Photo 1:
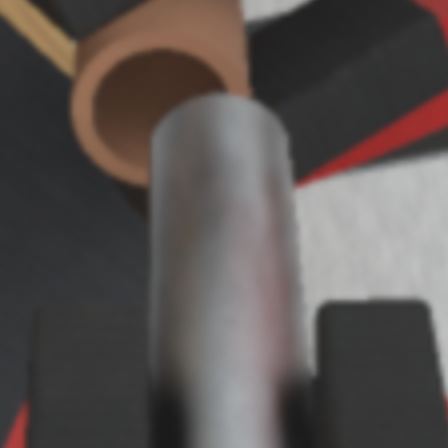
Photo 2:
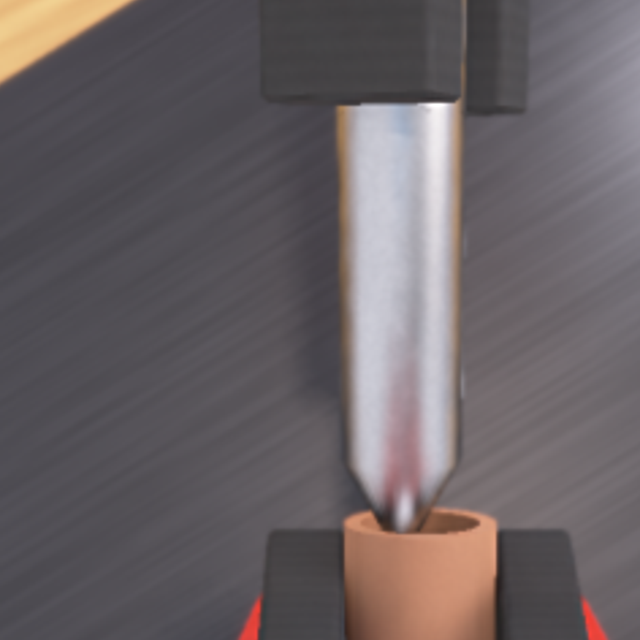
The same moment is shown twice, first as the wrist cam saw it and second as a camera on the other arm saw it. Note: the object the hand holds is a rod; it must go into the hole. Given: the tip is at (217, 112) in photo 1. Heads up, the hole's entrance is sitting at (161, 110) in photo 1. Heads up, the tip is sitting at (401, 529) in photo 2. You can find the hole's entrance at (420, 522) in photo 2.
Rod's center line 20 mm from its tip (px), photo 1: (223, 233)
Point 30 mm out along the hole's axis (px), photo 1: (164, 297)
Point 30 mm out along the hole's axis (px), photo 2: (422, 234)
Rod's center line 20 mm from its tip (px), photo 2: (401, 335)
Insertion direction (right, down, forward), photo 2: [0.00, 0.97, 0.23]
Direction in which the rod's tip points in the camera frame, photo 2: [0.00, 0.97, 0.23]
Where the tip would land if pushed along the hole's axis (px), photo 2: (401, 531)
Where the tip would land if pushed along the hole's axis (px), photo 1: (217, 111)

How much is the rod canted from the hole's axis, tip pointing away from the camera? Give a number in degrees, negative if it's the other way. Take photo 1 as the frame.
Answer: 0

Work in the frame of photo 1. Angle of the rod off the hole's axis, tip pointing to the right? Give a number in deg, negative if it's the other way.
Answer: 0

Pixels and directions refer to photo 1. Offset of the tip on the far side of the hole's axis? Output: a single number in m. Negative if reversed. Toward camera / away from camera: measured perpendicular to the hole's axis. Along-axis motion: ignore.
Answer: +0.0003

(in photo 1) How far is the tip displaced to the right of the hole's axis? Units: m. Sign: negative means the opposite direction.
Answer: +0.0051

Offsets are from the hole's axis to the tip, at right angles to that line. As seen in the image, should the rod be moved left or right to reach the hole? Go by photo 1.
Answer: Left
